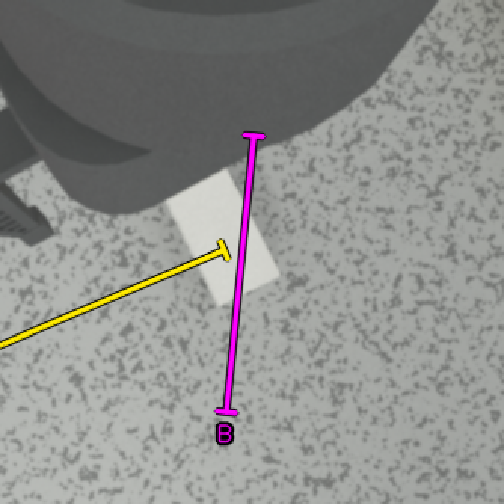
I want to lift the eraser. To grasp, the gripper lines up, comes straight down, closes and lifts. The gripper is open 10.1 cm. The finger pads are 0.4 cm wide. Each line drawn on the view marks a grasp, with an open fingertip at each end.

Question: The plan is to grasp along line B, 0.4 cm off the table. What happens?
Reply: It slips out as the fingers close.
